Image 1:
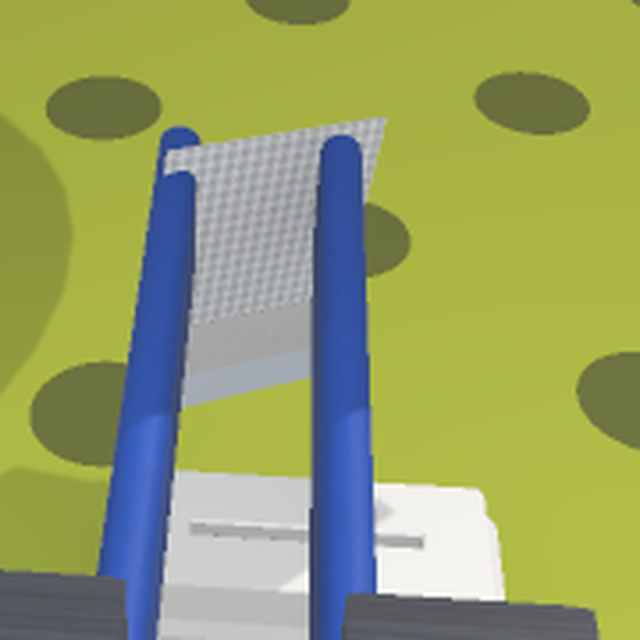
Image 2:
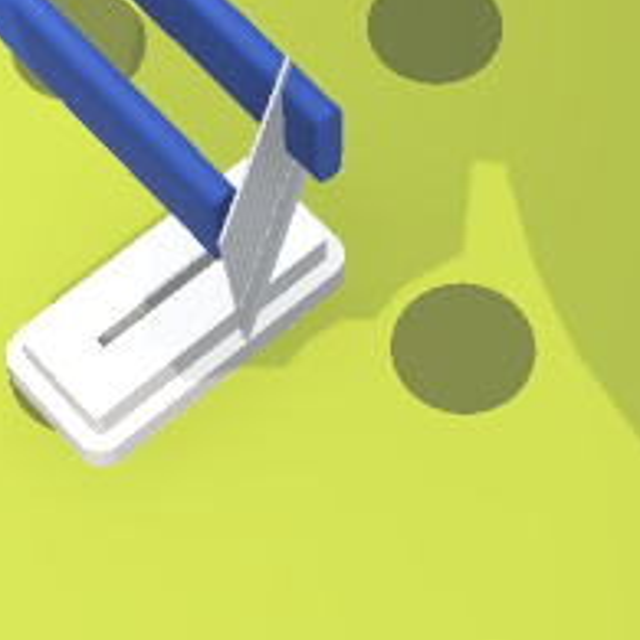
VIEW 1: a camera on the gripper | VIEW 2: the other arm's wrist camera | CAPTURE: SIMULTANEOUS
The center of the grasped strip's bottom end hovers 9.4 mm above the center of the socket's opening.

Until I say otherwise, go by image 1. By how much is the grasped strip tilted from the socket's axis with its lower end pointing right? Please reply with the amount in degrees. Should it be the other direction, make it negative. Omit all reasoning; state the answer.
-6
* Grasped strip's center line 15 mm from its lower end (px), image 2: [265, 201]
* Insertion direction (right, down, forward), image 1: [-0.02, 0.77, 0.64]
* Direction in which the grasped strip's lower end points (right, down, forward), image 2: [0.06, 0.38, 0.92]
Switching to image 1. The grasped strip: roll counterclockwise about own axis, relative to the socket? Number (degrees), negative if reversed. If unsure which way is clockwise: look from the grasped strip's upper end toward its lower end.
+30
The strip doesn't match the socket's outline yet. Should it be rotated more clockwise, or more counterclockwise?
It should be rotated more clockwise.
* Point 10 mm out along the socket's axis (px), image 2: [169, 242]
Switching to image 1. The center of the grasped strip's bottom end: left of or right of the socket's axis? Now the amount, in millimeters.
8 mm left
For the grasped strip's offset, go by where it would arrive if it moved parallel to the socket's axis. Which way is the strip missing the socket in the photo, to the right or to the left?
It's missing it to the left.
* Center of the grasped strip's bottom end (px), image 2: [276, 253]
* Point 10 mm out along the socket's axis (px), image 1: [313, 459]
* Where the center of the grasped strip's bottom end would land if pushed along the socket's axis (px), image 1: [226, 462]
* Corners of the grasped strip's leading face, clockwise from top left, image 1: [130, 414], [319, 369], [322, 374], [133, 419]
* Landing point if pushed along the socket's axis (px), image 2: [278, 291]
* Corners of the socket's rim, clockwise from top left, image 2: [95, 337], [243, 222], [252, 231], [103, 346]
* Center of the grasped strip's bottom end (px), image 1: [229, 393]
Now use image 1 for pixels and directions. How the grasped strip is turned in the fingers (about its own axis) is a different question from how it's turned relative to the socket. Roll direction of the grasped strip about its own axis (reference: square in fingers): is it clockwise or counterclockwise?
Counterclockwise
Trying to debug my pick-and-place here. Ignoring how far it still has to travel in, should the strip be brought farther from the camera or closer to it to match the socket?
Closer
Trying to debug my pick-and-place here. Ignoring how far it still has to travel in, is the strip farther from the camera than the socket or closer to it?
Farther
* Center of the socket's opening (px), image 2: [174, 283]
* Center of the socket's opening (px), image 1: [306, 533]
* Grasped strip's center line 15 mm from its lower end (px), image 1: [254, 267]
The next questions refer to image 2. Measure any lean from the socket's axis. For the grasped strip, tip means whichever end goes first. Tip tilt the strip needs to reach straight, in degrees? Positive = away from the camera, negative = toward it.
-6°
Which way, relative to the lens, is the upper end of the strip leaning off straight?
Toward the lens
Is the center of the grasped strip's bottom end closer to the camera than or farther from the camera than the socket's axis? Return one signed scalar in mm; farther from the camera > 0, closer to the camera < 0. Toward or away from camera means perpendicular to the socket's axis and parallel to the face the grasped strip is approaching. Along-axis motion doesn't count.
-2
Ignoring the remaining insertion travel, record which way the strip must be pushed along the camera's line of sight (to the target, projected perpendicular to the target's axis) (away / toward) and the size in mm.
Away, 2 mm
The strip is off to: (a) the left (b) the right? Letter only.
b
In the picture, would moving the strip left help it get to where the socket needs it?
Yes
